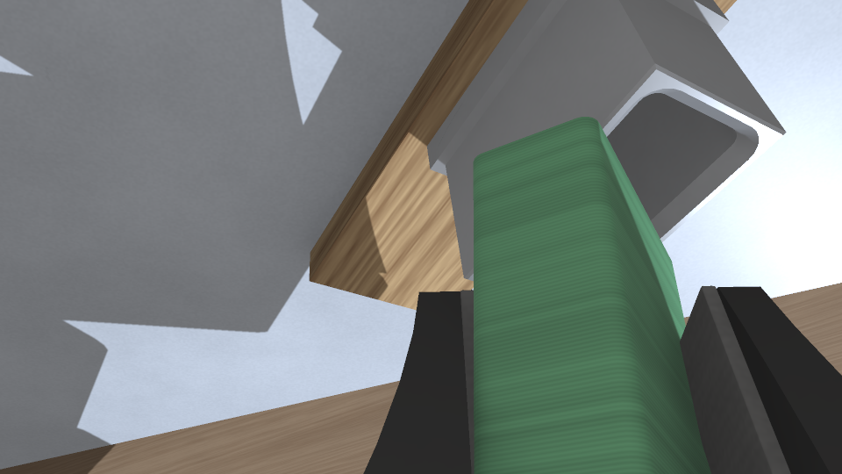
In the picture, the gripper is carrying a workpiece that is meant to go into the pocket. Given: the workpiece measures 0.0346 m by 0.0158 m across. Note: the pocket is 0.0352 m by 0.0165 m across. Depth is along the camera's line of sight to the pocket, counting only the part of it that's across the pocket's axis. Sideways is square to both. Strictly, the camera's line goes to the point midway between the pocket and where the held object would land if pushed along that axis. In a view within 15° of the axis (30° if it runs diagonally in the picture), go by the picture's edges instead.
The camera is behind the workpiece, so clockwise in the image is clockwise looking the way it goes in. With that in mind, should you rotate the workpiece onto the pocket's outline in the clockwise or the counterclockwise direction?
Rotate it in the clockwise direction.

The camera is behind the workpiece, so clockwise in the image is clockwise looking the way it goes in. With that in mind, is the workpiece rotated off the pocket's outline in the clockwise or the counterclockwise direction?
It's rotated off in the counterclockwise direction.

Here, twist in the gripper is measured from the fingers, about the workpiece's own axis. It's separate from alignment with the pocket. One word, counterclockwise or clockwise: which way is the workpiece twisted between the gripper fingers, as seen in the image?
counterclockwise

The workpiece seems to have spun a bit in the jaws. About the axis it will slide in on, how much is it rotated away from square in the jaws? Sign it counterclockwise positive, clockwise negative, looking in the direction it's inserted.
29°

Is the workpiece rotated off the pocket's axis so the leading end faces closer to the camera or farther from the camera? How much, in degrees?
3° closer

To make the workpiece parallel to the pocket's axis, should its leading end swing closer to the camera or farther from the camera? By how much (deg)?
3° farther

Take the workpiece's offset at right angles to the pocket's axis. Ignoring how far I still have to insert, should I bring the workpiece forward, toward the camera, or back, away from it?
I should bring it back.

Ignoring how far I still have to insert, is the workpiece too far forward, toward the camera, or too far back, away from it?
It's too far forward.

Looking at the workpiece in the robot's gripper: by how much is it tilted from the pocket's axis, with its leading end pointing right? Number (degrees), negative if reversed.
9

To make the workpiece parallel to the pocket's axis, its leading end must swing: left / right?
left
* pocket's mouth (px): (612, 213)
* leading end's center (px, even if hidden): (580, 215)
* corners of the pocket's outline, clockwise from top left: (657, 97), (750, 143), (579, 299), (494, 273)
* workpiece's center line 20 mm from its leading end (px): (596, 350)
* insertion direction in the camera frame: [-0.08, -0.73, 0.68]
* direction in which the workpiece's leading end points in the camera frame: [0.04, -0.80, 0.60]
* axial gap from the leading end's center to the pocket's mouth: 2.5 mm
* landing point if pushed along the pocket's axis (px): (575, 202)
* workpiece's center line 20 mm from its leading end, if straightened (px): (623, 339)
